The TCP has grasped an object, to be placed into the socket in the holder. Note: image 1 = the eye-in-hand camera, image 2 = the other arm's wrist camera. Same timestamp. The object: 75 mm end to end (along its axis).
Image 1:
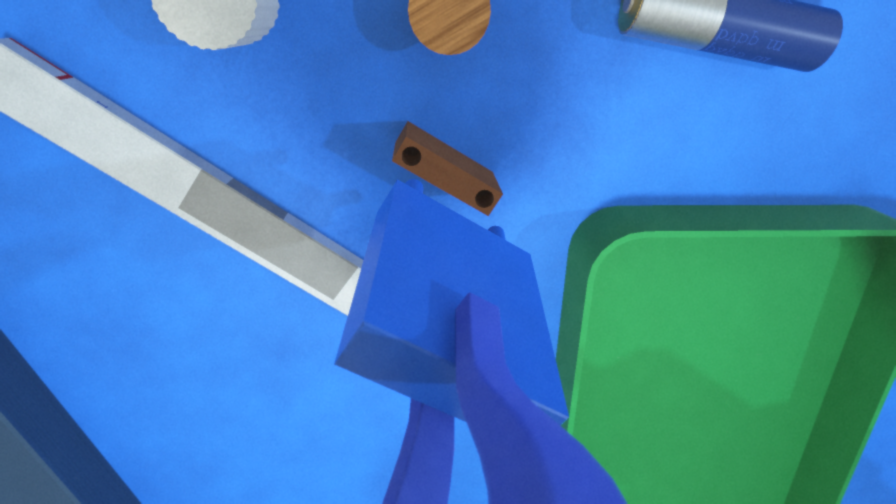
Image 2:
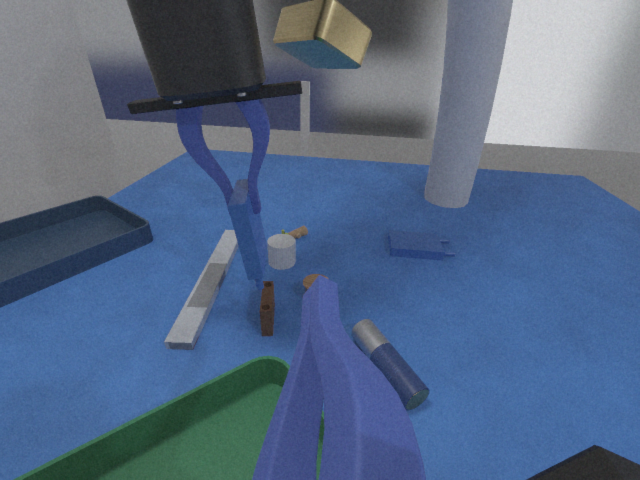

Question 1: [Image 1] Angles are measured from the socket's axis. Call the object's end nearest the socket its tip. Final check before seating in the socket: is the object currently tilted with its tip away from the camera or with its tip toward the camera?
It is tilted with its tip 6° toward the camera.
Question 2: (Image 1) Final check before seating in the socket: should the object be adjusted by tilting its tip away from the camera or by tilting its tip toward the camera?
It should be adjusted by tilting its tip 6° away from the camera.
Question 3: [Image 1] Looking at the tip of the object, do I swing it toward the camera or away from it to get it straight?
Away
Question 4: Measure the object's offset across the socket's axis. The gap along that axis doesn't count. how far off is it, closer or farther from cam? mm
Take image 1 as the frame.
farther, 3.8 mm
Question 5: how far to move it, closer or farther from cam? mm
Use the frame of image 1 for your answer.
closer, 3.8 mm
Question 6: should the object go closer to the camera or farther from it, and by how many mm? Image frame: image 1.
closer to the camera, 3.8 mm
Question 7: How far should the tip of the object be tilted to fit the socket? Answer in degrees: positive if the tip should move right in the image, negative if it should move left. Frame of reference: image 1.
-5°
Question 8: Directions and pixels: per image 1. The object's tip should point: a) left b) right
a
